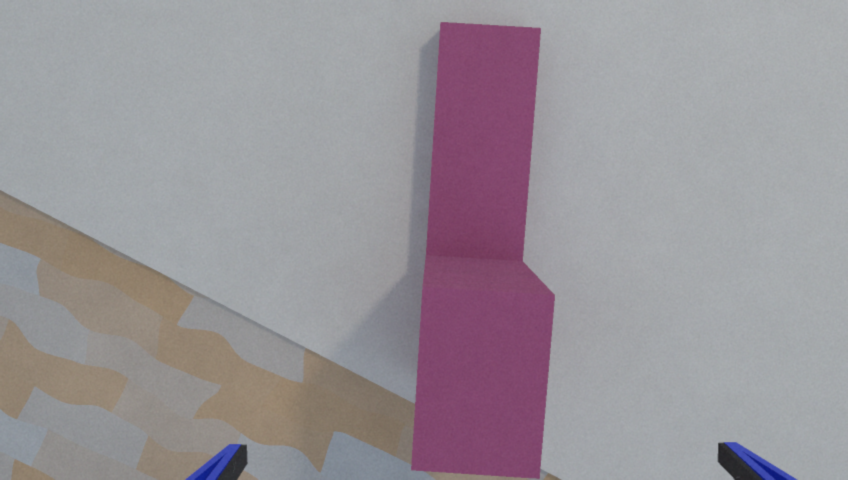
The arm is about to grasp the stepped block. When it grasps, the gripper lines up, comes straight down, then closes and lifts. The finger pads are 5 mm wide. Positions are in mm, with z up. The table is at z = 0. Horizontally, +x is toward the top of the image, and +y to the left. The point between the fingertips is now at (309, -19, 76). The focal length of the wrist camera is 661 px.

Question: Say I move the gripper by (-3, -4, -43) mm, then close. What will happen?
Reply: It's held firmly, and lifts cleanly.

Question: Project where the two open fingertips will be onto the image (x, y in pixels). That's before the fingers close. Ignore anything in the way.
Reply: (300, 403) and (667, 401)
